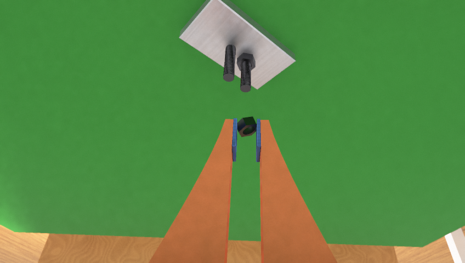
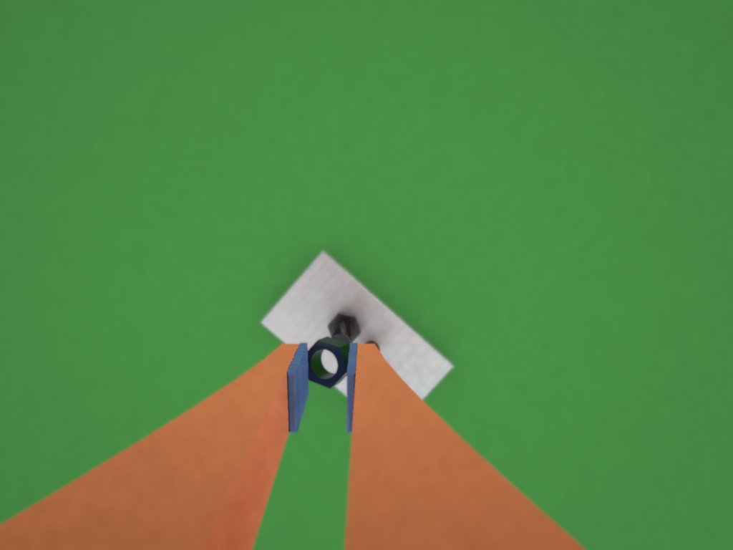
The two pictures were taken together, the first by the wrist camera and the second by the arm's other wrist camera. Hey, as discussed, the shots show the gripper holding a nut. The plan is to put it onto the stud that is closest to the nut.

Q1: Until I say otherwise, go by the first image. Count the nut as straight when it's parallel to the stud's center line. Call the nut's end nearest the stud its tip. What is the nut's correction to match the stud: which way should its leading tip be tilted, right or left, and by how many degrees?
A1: Right, 21 degrees
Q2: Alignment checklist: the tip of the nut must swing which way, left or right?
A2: right
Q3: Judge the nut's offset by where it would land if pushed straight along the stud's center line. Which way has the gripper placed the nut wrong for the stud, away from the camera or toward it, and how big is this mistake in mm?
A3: Away from the camera, 2 mm.
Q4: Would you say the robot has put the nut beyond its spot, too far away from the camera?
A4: Yes
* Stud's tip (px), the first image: (245,88)
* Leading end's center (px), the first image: (245,122)
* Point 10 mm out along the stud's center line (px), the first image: (245,102)
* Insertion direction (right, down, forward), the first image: [0.03, -0.81, 0.58]
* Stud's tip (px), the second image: (340,344)
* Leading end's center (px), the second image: (334,359)
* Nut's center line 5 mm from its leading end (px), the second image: (324,364)
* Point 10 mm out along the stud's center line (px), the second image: (338,354)
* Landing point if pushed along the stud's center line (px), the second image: (339,337)
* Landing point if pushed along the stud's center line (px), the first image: (245,91)
